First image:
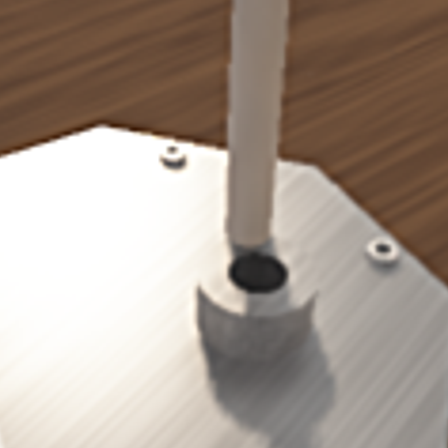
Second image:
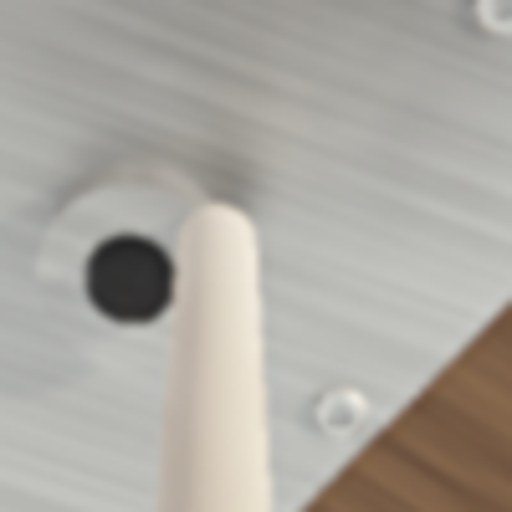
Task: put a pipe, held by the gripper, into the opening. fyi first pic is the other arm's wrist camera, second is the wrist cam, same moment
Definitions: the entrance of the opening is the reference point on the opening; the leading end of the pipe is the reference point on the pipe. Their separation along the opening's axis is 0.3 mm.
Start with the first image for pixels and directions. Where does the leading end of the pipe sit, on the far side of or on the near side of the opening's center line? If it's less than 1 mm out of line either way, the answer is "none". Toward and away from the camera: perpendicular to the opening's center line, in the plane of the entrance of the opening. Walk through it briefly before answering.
The first image: leading end at (247,231), opening at (257,273)
The second image: leading end at (216,243), opening at (130,280)
Let g be the gap along the axis, d the offset away from the first image's camera, and s the offset to the right in the first image
s ≈ -1.8 mm
In the first image it looks 5.5 mm out along the axis: 0.73 g + 0.68 d + 0.01 s = 5.5
In the second image it looks 6.0 mm across the axis (right is positive): 0.88 d + 0.48 s = 6.0
Solving: g = 0.3 mm, d = 7.8 mm
Answer: far side

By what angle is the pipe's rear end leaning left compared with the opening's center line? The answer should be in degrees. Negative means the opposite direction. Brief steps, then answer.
Leading end at (247,231)
20 mm back along its center line: (255,102)
If it were straight, that would be at (257,106)
The difference has a component of 2.7 px left
At about 8.3 px/mm, that's 2.7 / 8.3 = 0.3 mm
Its rear end leans asin(0.3 / 20) = 1° that way, so its leading end points right
Answer: +1

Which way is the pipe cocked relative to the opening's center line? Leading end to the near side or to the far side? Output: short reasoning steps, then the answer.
If it were straight, the pipe would be seen about 49° from end-on
It's seen about 52° from end-on
Its rear end leans 52 - 49 = 3° to the far side, so its leading end points to the near side
Answer: near side

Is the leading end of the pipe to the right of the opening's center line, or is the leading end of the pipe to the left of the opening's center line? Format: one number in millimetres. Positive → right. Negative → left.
-1.8
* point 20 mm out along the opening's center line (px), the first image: (269,147)
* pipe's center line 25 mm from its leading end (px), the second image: (215,334)
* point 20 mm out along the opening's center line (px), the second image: (108,360)
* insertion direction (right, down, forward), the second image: [0.00, -0.50, 0.86]
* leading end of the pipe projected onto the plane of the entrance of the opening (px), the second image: (216,242)
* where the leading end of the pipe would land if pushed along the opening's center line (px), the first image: (247,233)
